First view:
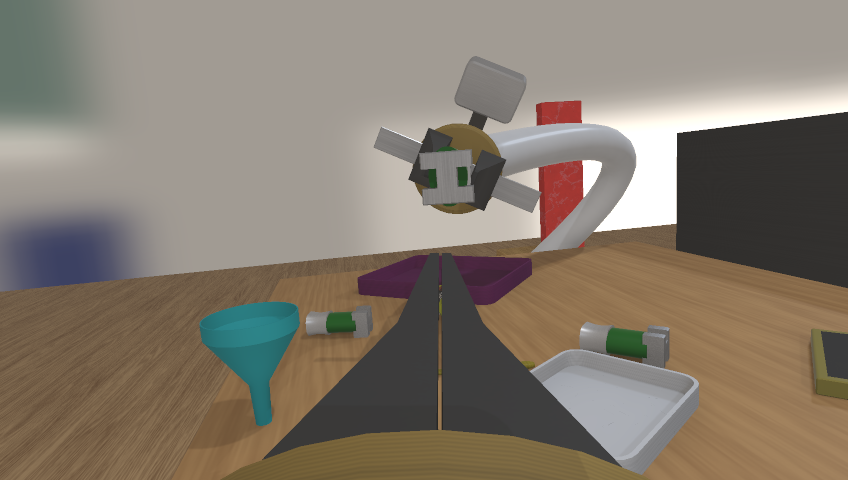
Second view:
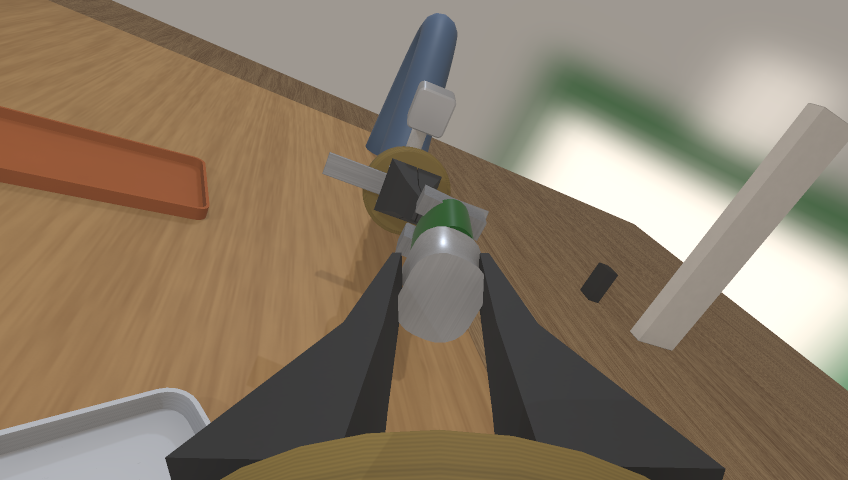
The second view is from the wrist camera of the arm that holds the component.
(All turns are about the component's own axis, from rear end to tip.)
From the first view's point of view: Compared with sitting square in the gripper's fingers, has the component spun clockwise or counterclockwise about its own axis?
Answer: Counterclockwise

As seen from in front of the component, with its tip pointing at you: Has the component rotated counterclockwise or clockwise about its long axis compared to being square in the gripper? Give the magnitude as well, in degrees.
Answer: Counterclockwise, 26°

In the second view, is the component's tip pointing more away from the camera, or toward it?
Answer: Away

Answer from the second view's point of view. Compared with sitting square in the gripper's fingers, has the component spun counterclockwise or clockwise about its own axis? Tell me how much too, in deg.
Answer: Clockwise, 26°

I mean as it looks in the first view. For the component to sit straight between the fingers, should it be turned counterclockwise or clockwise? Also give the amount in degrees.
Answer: Clockwise, 26°
